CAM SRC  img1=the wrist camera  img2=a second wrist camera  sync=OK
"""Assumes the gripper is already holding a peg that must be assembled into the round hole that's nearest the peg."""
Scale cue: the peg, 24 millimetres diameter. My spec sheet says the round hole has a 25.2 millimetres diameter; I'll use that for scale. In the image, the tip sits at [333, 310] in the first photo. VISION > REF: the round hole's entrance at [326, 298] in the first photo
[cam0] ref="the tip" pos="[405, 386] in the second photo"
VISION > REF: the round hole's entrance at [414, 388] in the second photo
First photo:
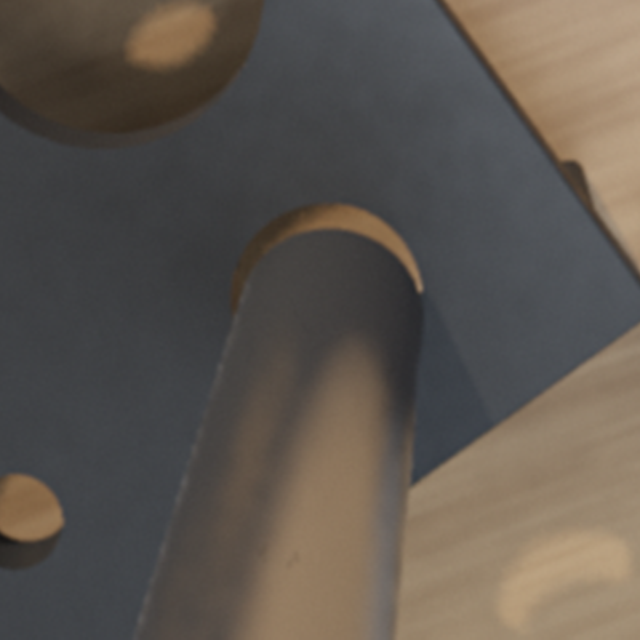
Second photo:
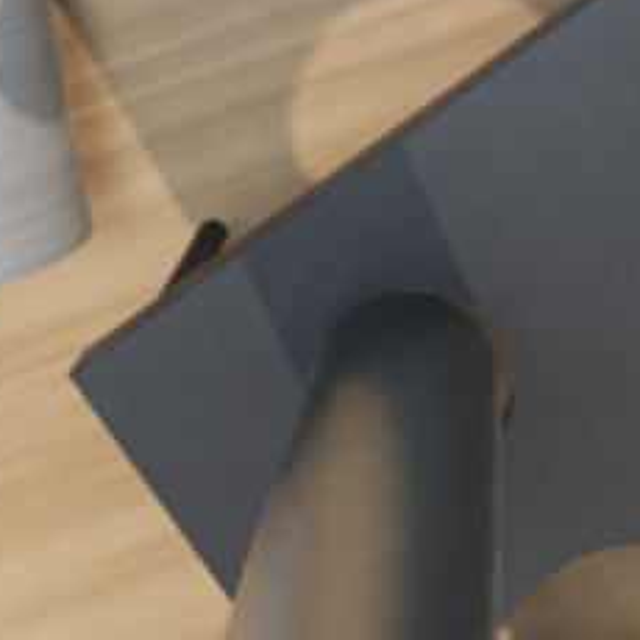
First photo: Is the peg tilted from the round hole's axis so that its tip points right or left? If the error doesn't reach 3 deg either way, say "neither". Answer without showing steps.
neither
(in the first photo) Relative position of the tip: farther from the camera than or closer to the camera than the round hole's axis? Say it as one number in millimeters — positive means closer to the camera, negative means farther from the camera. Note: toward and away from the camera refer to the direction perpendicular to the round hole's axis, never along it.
-1
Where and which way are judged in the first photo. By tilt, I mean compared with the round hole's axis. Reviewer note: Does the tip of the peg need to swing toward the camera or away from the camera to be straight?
The tip needs to swing 6.4° away from the camera.
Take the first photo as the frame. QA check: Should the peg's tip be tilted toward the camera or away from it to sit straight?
The tip should be tilted 6.4° away from the camera.
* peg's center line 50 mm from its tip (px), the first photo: [280, 575]
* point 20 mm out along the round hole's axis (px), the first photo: [314, 368]
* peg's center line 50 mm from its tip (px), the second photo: [373, 580]
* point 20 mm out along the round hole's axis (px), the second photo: [397, 472]
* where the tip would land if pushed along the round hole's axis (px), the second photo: [406, 381]
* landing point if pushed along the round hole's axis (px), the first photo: [333, 305]
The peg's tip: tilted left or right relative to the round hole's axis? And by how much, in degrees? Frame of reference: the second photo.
left, 1.0 deg
